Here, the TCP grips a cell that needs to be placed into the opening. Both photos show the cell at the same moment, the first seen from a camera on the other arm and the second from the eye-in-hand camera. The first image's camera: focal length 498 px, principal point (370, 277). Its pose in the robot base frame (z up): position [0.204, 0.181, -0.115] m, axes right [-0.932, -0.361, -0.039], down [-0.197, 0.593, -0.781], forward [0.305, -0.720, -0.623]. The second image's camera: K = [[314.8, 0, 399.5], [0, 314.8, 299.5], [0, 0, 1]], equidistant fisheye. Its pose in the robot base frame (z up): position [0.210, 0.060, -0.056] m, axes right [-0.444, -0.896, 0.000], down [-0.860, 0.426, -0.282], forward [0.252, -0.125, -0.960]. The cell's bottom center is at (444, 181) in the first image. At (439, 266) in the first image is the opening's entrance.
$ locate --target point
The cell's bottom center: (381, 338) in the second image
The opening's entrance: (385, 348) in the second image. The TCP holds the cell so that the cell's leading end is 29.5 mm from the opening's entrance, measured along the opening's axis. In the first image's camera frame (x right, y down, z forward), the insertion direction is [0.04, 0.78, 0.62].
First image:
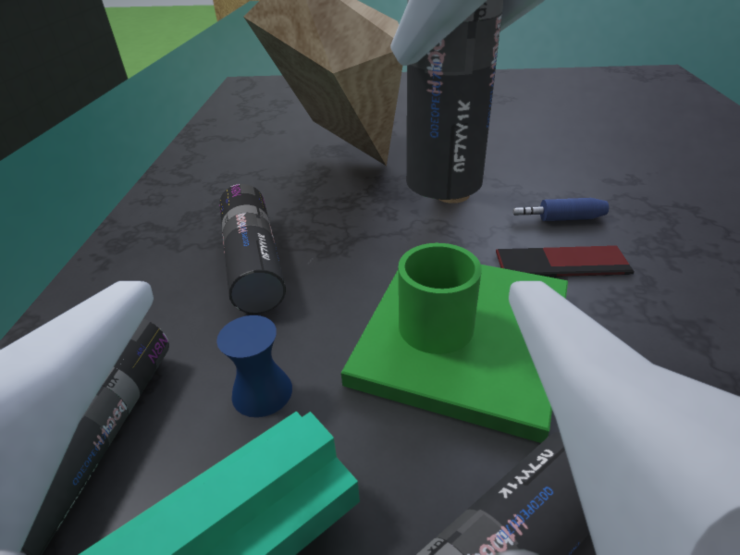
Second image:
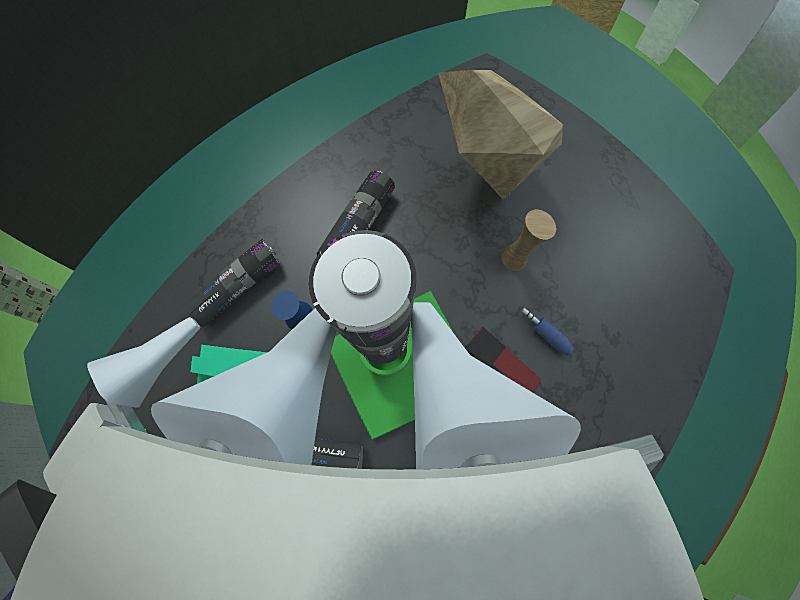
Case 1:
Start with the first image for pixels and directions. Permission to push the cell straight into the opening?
Yes. It's lined up and straight, so push it straight in.
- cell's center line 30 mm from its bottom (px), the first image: (450, 69)
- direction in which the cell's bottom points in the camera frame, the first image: [0.04, 0.78, 0.62]
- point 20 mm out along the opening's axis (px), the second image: (382, 342)
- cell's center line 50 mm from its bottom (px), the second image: (370, 305)
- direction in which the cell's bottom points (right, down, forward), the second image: [0.00, 0.28, 0.96]
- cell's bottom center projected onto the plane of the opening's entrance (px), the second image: (385, 347)
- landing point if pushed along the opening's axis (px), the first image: (439, 265)
